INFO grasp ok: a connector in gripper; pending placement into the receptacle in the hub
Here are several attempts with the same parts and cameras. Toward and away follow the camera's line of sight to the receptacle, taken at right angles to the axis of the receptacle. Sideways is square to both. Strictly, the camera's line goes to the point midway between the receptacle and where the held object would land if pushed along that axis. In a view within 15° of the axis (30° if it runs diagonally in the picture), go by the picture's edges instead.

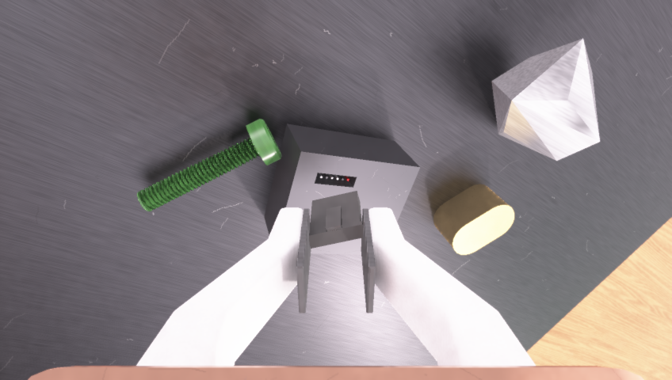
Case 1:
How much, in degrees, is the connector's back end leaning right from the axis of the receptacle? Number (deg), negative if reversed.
-14
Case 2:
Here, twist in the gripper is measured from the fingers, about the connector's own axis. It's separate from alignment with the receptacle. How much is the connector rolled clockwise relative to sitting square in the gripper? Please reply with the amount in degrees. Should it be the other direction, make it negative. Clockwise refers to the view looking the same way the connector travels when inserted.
-15

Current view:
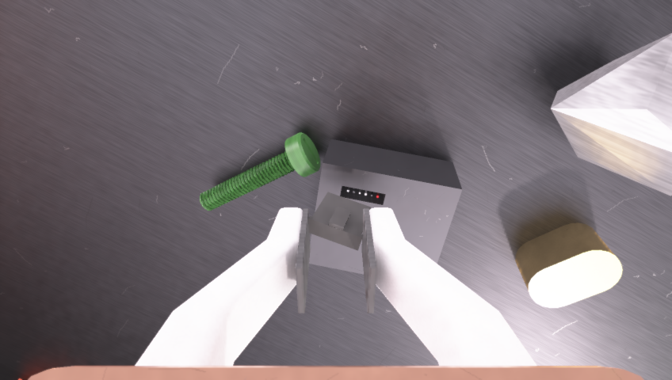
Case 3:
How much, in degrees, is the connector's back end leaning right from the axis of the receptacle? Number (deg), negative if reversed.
-7
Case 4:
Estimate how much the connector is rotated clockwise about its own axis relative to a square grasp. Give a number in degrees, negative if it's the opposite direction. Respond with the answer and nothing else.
+15
